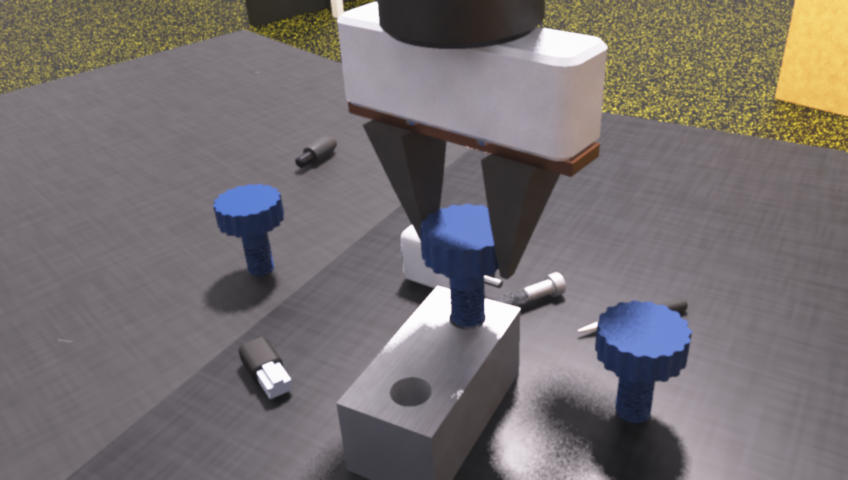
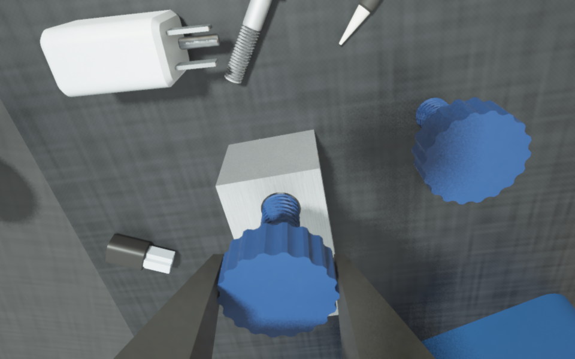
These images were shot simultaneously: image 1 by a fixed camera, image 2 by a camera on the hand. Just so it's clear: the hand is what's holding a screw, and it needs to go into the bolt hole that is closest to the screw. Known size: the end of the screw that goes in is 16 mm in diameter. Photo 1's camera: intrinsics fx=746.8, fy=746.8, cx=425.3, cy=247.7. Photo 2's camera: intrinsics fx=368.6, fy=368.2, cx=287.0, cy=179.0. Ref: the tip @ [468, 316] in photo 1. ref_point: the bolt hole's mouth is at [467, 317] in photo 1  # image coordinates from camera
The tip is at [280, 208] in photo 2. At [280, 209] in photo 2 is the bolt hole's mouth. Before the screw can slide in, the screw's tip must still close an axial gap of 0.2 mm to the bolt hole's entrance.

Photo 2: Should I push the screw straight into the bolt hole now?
Yes. It's lined up and straight, so push it straight in.
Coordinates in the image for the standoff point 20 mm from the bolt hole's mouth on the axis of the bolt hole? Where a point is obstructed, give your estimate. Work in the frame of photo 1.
[466, 281]
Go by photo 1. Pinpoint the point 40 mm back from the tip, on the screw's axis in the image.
[465, 242]
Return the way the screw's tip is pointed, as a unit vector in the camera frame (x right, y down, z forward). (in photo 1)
[0.05, 0.84, 0.54]
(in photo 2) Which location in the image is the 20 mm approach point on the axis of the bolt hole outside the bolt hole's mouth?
[279, 239]
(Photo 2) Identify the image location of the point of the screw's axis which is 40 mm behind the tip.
[278, 278]
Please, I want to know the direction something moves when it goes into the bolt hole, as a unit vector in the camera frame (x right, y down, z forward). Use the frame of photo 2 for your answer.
[0.00, -0.51, 0.86]
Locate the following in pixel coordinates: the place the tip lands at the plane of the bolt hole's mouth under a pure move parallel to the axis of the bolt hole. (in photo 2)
[280, 208]
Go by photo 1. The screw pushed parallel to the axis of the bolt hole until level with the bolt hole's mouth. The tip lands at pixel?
[468, 317]
